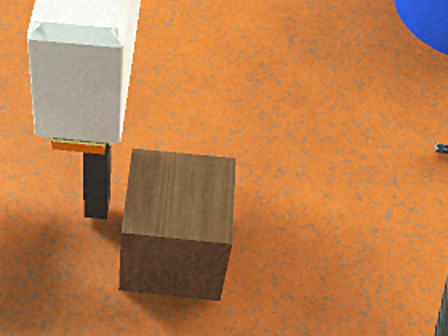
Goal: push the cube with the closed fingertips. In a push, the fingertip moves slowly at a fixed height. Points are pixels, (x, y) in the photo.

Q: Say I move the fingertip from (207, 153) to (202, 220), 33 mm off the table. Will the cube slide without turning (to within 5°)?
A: No
